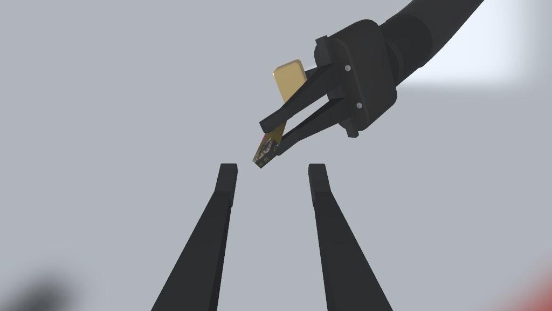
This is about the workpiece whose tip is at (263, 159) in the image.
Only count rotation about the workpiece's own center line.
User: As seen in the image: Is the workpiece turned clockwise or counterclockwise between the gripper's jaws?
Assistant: counterclockwise
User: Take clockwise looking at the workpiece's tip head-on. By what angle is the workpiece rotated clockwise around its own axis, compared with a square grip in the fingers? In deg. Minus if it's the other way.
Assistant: -21
